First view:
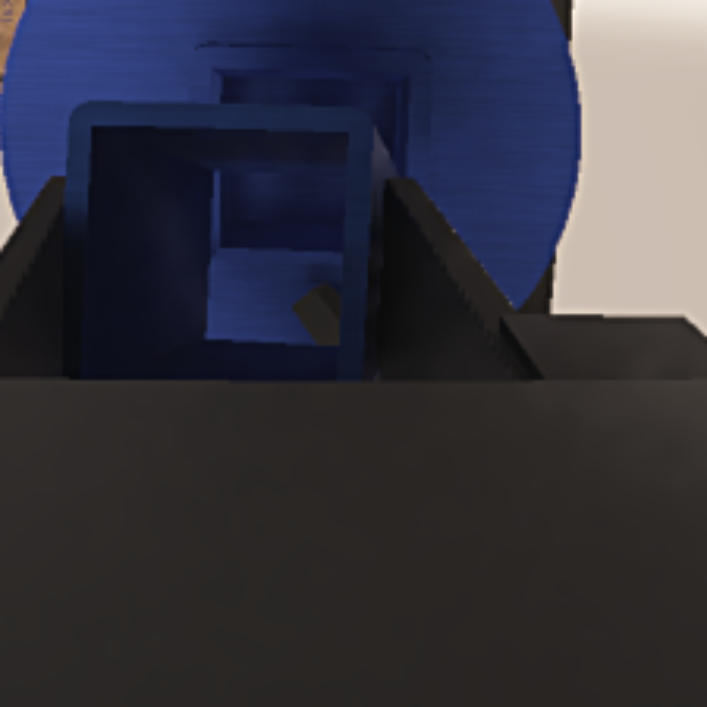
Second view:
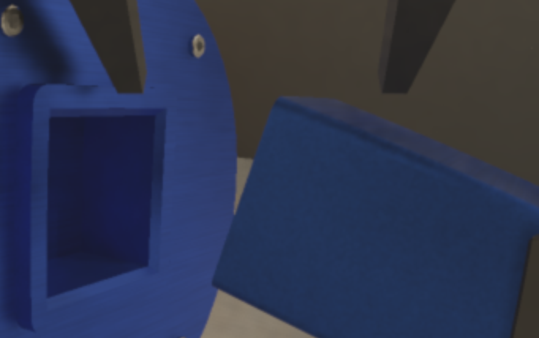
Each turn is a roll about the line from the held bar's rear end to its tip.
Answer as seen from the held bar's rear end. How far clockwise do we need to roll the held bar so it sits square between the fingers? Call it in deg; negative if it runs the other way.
-2
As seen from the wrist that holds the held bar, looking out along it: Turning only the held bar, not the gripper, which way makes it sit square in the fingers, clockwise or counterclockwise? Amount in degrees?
Counterclockwise, 2 degrees
